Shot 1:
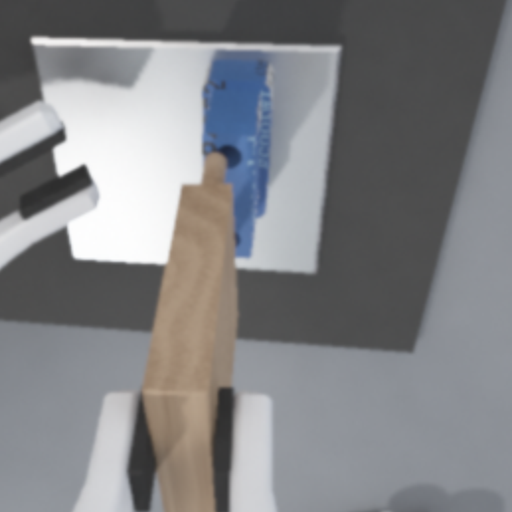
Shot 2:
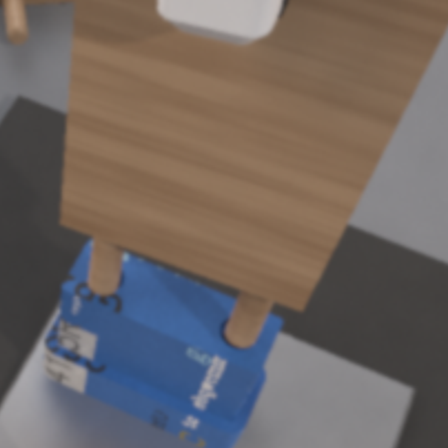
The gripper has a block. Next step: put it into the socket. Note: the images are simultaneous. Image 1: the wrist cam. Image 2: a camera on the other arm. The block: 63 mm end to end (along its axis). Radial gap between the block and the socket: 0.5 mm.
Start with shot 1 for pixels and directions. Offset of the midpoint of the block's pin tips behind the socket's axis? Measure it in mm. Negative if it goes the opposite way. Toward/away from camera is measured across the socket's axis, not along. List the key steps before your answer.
Shot 1: tip at (218, 205), socket at (228, 200)
Shot 2: tip at (170, 310), socket at (171, 303)
Let g be the gap along the axis, d the offset away from shot 1's camera, and s the offset to the right in shot 1
s ≈ -1.8 mm
In shot 1 it looks 1.3 mm out along the axis: 0.62 g + 0.79 d + 0.01 s = 1.3
In shot 2 it looks 0.1 mm across the axis (right is positive): 0.96 d + 0.28 s = 0.1
Solving: g = 1.3 mm, d = 0.6 mm
So: +0.6
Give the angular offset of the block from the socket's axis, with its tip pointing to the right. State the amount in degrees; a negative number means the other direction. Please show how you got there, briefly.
Tip at (218, 205)
50 mm back along its center line: (193, 393)
If it were straight, that would be at (183, 398)
The difference has a component of 9.1 px to the right
At about 6.22 px/mm, that's 9.1 / 6.22 = 1.5 mm
Its back end leans asin(1.5 / 50) = 2° that way, so its tip points to the left
So: -2
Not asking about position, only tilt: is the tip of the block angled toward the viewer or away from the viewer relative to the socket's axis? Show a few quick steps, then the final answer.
Tip at (218, 205)
50 mm back along its center line: (193, 393)
If it were straight, that would be at (183, 398)
The difference has a component of 5.9 px toward the viewer
At about 3.79 px/mm, that's 5.9 / 3.79 = 1.6 mm
Its back end leans asin(1.6 / 50) = 2° that way, so its tip points away from the viewer
So: Away
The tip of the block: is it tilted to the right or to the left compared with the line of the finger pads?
Right
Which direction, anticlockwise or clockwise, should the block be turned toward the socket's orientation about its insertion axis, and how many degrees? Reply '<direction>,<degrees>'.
clockwise,2
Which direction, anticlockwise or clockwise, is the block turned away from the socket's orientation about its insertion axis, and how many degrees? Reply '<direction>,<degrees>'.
anticlockwise,2
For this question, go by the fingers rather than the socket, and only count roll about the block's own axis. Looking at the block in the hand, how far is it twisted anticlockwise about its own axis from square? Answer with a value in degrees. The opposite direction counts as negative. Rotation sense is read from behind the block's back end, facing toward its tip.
0
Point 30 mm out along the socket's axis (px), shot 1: (210, 303)
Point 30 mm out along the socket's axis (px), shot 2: (215, 162)
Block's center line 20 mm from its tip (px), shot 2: (195, 218)
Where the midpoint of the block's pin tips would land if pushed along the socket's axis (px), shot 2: (169, 315)
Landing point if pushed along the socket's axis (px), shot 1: (218, 201)
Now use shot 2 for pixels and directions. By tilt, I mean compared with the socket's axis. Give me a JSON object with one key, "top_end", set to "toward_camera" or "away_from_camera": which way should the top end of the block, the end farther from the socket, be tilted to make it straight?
{"top_end": "toward_camera"}
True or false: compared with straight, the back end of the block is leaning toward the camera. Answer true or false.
false
